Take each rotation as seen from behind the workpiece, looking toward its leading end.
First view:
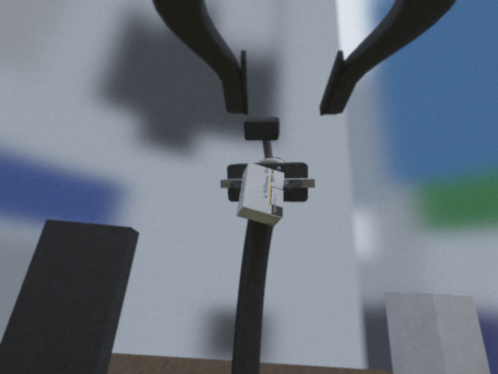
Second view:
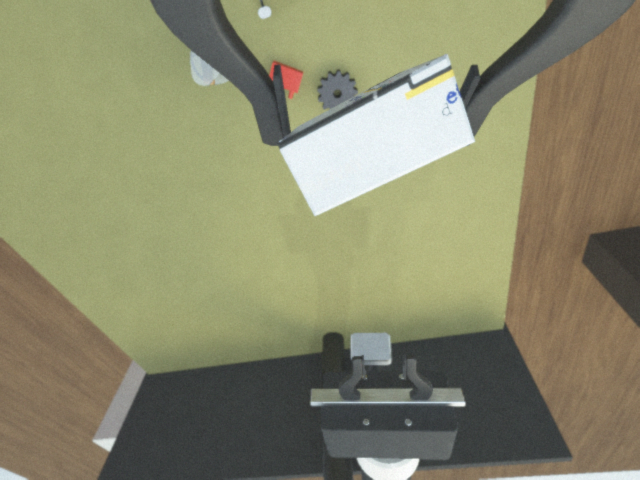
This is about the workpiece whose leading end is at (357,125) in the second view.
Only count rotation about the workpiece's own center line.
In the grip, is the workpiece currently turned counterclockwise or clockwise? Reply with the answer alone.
Counterclockwise
